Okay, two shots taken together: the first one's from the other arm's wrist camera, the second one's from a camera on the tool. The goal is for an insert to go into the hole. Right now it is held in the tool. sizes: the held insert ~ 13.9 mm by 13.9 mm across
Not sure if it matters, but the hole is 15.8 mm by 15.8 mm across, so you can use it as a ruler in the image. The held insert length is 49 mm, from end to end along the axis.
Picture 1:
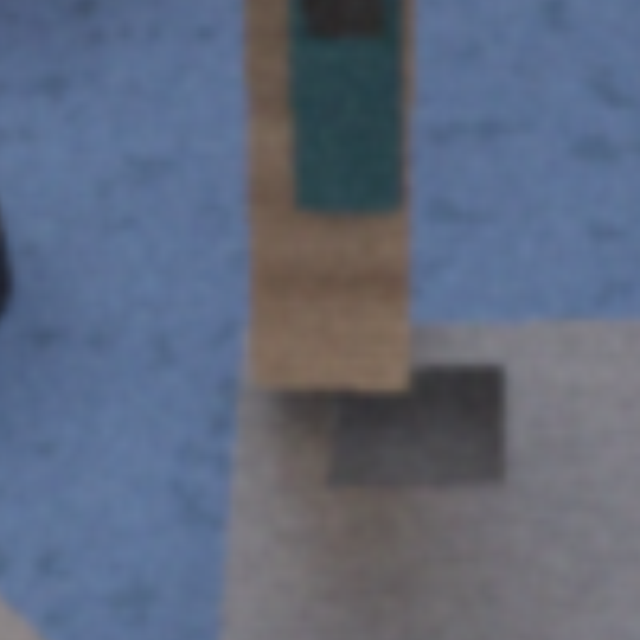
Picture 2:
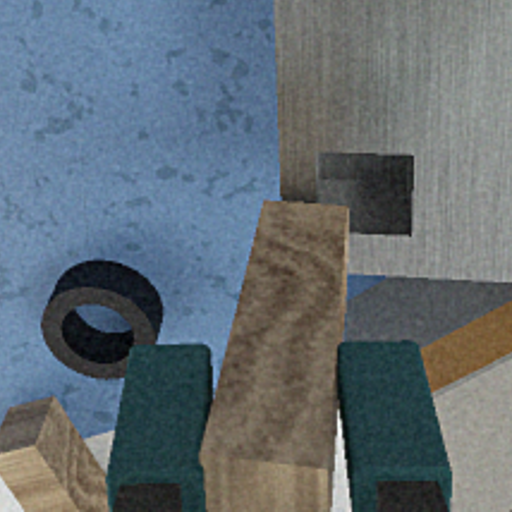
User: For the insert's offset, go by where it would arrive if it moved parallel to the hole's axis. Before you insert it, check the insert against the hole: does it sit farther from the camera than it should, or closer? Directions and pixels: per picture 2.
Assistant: Farther
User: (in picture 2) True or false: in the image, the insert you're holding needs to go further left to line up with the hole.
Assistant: False
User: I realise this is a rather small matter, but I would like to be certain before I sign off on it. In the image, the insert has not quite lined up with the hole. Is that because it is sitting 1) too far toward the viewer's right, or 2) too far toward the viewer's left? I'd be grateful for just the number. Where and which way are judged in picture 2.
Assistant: 2
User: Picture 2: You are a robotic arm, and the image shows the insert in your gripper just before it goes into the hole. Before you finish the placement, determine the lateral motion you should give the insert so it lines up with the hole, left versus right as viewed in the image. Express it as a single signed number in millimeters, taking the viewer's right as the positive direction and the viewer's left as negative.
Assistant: +9.4 mm
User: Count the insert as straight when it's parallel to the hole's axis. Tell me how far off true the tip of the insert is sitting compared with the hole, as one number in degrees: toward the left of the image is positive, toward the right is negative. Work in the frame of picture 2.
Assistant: -2°
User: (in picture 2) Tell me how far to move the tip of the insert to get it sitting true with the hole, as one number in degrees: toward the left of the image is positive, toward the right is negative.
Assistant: 2°
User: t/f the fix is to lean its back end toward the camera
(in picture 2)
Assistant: false
